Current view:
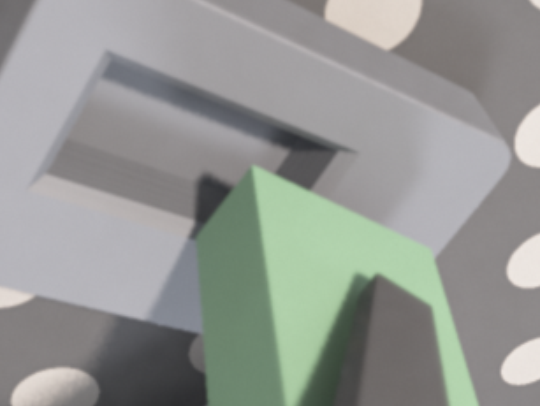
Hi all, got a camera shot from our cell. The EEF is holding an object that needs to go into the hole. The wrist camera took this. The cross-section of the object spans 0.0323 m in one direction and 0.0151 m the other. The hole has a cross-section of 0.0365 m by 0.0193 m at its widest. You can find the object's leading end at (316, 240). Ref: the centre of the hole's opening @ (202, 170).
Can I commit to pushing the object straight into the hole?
Not yet. Tilt the object's tail end 9° right and 3° away from the camera, pivoting on its tip. Shift the object 11.5 mm left and 15.9 mm towards the camera. Then slide it straight in.
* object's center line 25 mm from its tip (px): (340, 363)
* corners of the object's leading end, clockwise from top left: (253, 167), (423, 247), (371, 303), (202, 232)
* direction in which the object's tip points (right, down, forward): [-0.20, -0.71, 0.68]
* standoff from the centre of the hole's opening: 5.0 mm
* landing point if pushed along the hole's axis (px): (307, 219)
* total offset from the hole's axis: 19.6 mm
